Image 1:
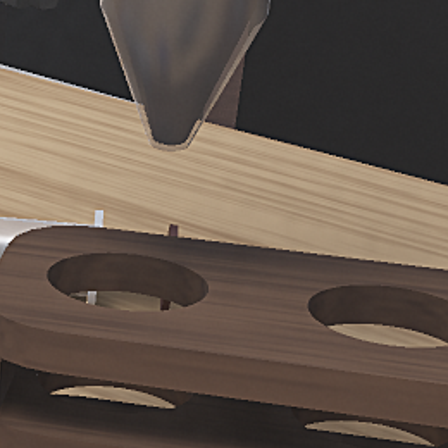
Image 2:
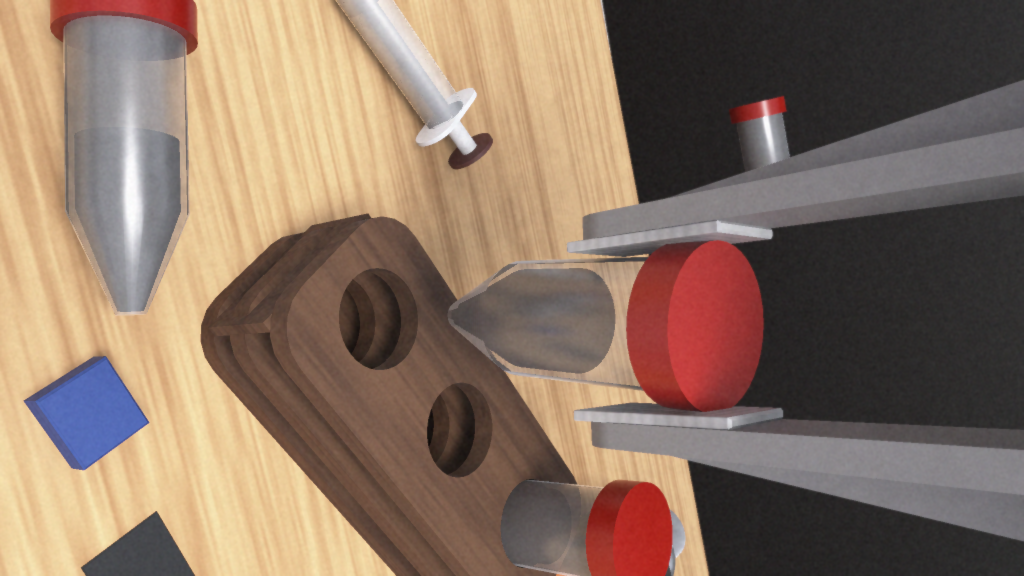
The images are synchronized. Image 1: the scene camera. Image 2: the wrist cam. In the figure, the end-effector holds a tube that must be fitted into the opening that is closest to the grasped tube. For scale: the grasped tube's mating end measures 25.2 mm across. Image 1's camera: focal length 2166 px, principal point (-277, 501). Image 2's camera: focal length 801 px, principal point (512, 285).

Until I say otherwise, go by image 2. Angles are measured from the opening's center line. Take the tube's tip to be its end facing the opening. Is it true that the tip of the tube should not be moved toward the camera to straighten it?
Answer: No
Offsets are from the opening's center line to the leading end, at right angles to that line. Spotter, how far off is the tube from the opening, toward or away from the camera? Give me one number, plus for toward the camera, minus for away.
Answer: -5.0 mm
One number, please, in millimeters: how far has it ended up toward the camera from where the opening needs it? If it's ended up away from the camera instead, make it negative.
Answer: -5.0 mm
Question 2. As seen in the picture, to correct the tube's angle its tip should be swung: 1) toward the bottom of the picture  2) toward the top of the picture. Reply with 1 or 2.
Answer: 1
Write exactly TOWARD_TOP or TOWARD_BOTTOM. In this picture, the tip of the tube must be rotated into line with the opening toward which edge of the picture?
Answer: TOWARD_BOTTOM
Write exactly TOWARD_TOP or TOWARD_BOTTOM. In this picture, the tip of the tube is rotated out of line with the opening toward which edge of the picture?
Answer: TOWARD_TOP
